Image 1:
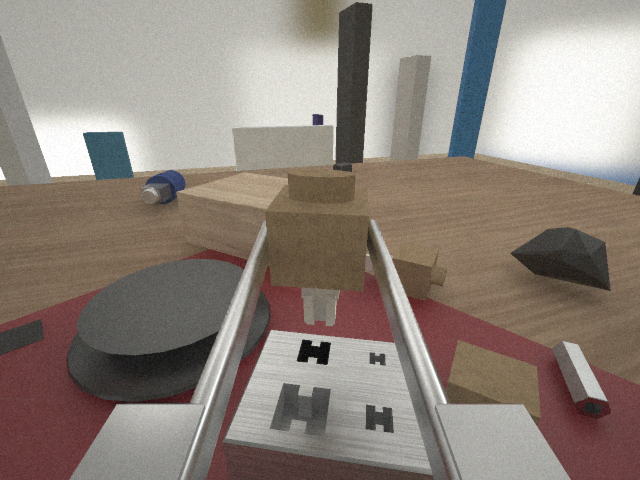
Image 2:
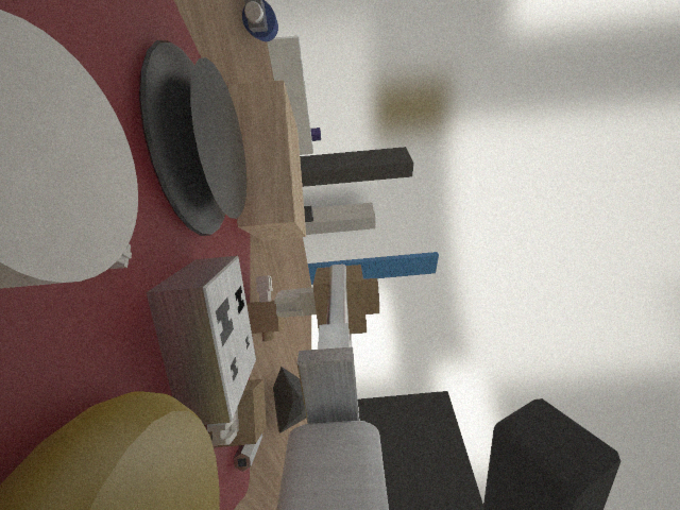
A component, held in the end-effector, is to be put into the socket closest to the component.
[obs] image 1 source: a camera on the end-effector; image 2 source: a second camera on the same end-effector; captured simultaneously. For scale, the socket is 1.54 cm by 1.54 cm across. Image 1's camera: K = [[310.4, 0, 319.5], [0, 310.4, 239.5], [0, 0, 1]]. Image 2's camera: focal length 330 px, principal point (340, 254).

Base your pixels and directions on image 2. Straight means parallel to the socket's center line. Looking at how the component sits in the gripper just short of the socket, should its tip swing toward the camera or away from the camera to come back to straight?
Its tip should swing 2° toward the camera.
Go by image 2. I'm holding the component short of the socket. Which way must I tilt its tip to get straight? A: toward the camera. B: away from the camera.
A
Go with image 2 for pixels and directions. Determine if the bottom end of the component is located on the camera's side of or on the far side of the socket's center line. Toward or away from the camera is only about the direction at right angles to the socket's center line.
camera's side
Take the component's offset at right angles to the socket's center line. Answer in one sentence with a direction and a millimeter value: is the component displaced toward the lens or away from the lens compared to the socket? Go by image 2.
It is displaced 2.0 mm toward the lens.
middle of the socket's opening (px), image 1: (314, 351)
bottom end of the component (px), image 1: (321, 317)
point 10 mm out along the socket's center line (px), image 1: (314, 336)
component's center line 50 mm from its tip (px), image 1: (321, 216)
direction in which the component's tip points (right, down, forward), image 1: [0.00, 0.89, 0.45]
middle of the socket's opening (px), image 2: (239, 299)
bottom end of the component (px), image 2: (277, 303)
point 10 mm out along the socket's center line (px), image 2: (254, 298)
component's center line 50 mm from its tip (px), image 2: (352, 298)
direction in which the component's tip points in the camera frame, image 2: [-1.00, 0.08, 0.03]
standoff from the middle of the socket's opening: 2.50 cm
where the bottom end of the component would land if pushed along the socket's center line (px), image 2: (239, 307)
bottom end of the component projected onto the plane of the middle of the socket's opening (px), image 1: (320, 357)
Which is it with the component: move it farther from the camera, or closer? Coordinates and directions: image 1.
Move it farther from the camera, 4.2 mm.
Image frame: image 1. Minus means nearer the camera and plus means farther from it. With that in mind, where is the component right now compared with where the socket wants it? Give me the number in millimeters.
-4.2 mm
